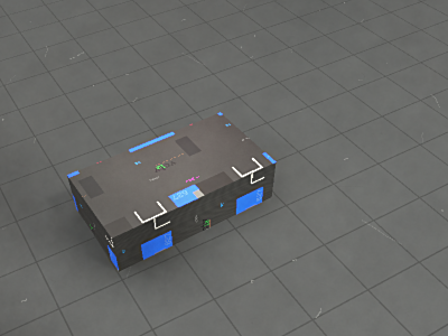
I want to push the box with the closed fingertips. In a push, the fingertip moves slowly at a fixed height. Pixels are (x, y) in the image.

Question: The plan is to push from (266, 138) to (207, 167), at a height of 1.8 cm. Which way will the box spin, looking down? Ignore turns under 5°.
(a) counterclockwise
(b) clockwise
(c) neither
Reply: c
